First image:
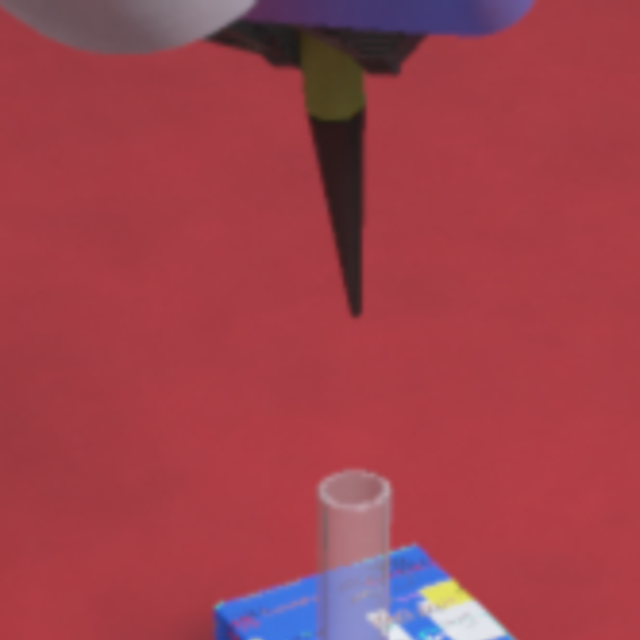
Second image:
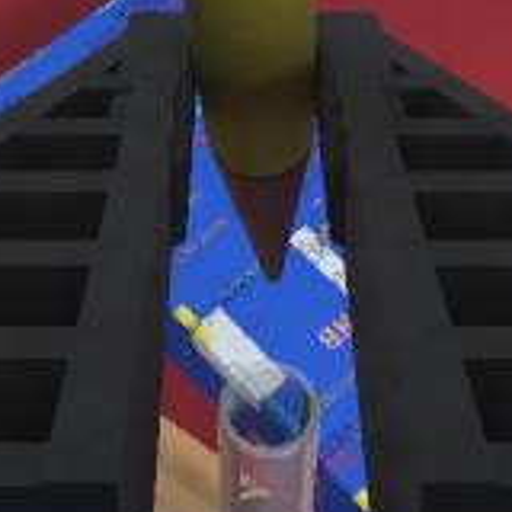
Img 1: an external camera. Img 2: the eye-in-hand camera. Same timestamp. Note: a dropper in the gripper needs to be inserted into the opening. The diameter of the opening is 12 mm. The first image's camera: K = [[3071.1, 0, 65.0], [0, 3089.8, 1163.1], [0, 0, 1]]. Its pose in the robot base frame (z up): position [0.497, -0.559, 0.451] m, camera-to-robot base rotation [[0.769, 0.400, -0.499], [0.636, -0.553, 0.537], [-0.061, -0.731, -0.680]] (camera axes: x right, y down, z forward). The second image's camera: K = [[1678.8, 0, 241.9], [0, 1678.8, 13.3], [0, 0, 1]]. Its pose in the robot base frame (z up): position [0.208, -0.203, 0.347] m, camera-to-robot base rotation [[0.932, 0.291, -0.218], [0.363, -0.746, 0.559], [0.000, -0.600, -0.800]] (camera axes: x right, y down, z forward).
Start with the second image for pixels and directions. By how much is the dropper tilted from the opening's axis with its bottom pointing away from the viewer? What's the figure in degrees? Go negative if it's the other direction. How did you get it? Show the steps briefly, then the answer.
Bottom at (273,274)
50 mm back along its center line: (259,113)
If it were straight, that would be at (280,40)
The difference has a component of 68.6 px toward the viewer
At about 8.2 px/mm, that's 68.6 / 8.2 = 8.4 mm
Its top leans asin(8.4 / 50) = 10° that way, so its bottom points away from the viewer
Final answer: 10
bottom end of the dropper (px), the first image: (355,314)
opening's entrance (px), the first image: (354,489)
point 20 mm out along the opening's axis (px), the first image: (354,400)
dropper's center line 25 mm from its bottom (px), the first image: (345,204)
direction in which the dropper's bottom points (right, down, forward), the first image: [0.15, 0.62, 0.77]
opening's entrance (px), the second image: (269,407)
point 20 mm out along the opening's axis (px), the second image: (271,345)
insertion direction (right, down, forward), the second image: [0.00, 0.60, 0.80]
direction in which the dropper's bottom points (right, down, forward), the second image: [0.04, 0.46, 0.89]
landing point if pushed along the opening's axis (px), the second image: (269,400)
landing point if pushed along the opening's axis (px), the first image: (355,486)

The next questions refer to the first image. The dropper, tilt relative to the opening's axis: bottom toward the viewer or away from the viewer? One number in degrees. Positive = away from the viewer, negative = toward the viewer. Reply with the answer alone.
9
